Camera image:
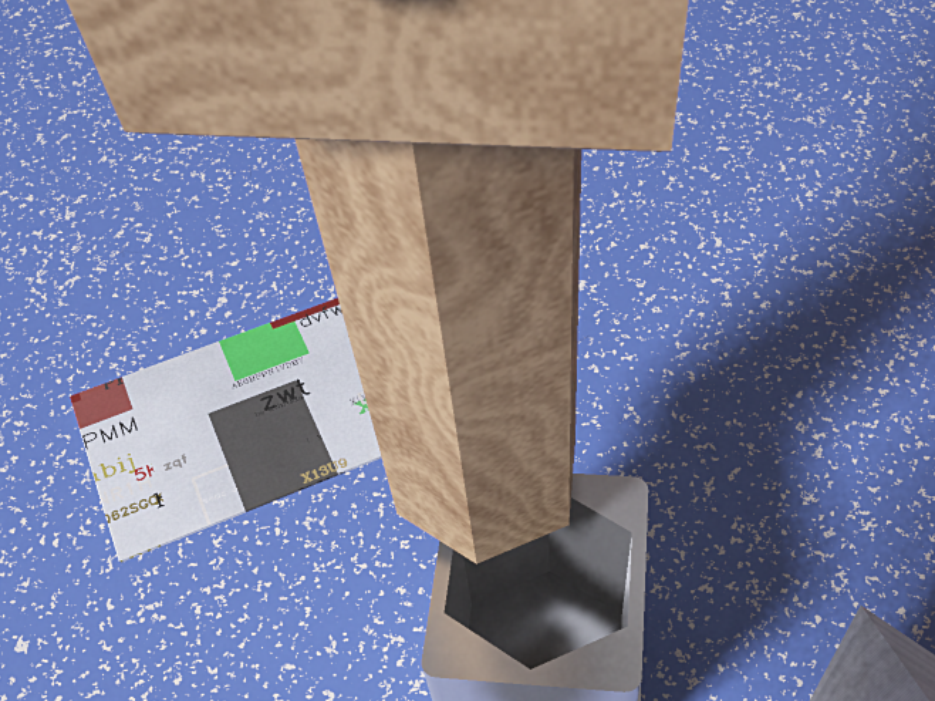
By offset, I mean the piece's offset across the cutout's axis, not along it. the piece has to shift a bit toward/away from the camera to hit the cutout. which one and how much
toward, 18.6 mm

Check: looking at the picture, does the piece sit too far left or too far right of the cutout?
Too far left

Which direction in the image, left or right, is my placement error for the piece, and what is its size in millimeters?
Left, 8.2 mm
